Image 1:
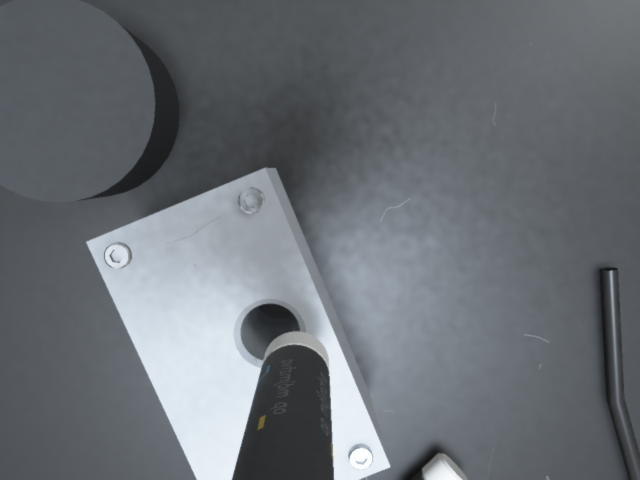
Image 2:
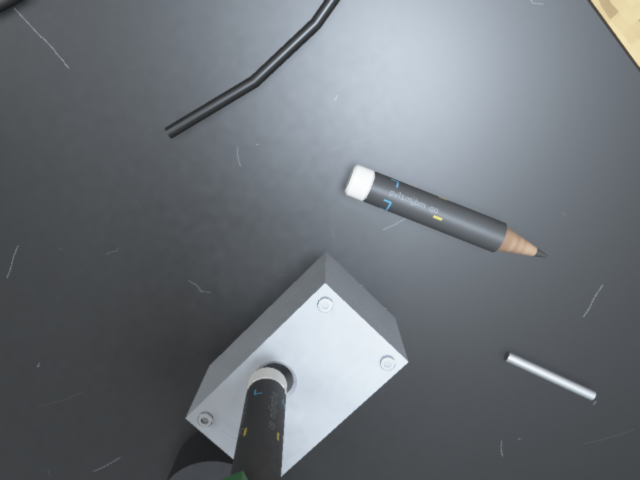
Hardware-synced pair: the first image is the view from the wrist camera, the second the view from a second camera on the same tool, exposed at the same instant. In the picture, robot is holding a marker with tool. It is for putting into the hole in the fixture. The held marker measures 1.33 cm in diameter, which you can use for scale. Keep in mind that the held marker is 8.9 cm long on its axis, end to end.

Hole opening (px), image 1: (269, 334)
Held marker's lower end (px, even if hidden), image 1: (296, 361)
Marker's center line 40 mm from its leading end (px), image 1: (285, 466)
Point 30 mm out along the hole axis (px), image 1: (259, 382)
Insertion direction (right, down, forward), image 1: [-0.02, -0.12, 0.99]
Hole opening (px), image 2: (274, 381)
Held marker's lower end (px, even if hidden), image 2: (267, 383)
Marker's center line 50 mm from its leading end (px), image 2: (256, 474)
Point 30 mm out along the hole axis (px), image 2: (266, 424)
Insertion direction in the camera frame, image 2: [0.02, -0.23, 0.97]
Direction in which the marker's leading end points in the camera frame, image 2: [-0.03, -0.24, 0.97]
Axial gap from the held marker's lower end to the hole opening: 14.2 mm
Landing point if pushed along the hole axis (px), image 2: (271, 365)
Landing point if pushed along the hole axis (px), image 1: (297, 340)
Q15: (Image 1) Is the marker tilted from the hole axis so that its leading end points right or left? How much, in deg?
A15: Right, 1°
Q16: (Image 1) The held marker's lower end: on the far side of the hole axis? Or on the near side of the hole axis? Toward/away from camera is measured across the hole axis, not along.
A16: Far side
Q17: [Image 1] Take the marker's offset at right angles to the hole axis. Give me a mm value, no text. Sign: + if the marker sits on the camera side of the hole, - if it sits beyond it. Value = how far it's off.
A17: -0.7
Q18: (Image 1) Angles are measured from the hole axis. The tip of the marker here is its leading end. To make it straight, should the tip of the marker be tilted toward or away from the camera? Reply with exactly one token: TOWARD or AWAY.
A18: AWAY
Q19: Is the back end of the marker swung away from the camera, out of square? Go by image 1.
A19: Yes
